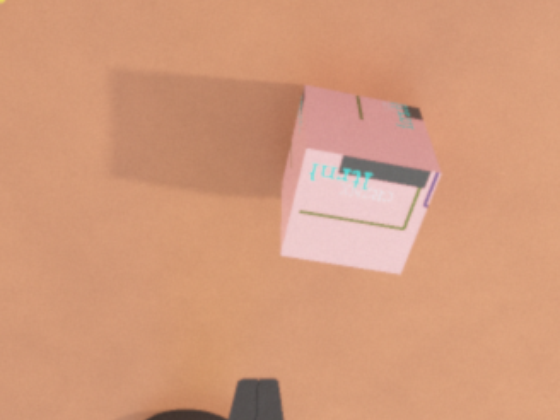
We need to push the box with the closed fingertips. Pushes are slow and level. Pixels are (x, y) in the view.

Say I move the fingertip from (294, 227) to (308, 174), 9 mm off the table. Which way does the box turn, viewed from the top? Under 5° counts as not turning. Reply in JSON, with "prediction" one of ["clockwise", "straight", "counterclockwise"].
{"prediction": "clockwise"}
